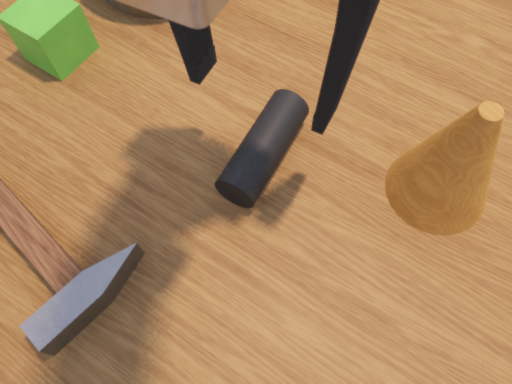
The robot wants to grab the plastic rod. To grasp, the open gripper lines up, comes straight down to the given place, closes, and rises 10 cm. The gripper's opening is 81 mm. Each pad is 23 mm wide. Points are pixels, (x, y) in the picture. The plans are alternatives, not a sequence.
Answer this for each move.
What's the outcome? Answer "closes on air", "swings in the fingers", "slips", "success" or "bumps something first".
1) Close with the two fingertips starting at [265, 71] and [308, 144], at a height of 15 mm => slips
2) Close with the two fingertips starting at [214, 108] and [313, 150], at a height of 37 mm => closes on air
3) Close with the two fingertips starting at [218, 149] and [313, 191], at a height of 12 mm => success
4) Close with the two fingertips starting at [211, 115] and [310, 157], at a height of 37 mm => closes on air
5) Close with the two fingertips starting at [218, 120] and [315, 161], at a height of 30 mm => slips
